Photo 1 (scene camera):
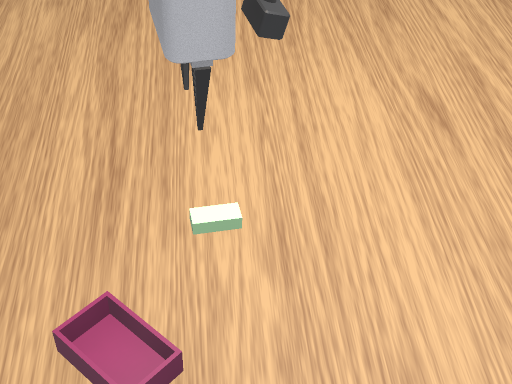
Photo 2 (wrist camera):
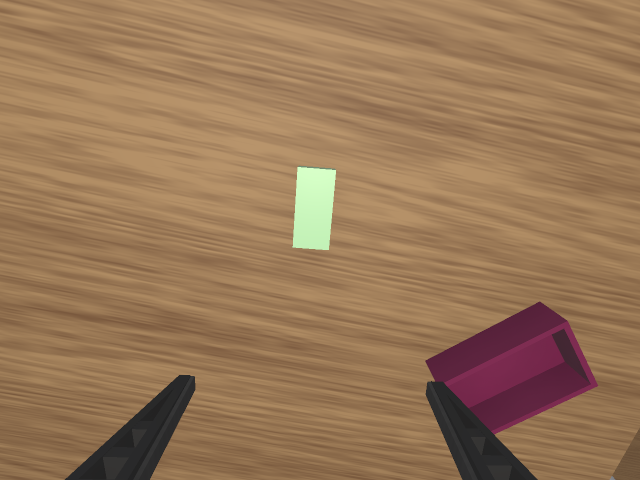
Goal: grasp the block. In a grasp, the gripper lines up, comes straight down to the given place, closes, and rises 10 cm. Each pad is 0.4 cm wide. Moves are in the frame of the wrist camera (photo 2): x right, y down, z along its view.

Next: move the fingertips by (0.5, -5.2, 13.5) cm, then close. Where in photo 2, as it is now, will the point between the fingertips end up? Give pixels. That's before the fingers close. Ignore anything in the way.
(324, 217)

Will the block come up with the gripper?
Yes

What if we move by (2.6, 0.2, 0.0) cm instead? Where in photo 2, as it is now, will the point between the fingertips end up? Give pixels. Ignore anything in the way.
(411, 394)

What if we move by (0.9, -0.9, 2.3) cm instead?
(341, 326)

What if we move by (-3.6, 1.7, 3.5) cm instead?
(213, 390)

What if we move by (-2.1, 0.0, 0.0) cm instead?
(228, 385)
